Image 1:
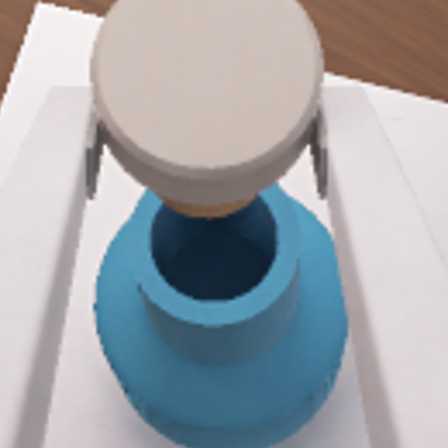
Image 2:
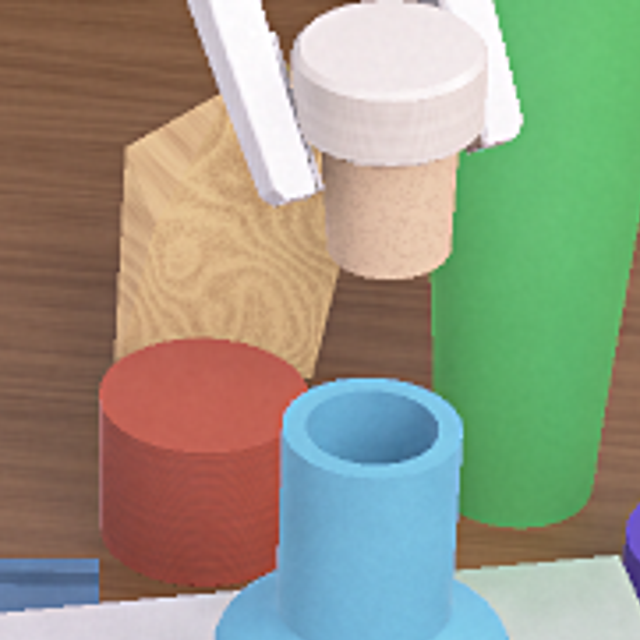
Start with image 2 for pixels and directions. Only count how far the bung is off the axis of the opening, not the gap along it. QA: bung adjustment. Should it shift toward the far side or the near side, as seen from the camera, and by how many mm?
Far side, 2.4 mm
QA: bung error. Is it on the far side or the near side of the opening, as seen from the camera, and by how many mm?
Near side, 2.4 mm
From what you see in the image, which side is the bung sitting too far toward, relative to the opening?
The right
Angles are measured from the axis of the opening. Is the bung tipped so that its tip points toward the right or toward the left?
Its tip points toward the right.
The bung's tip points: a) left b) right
b
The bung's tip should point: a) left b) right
a
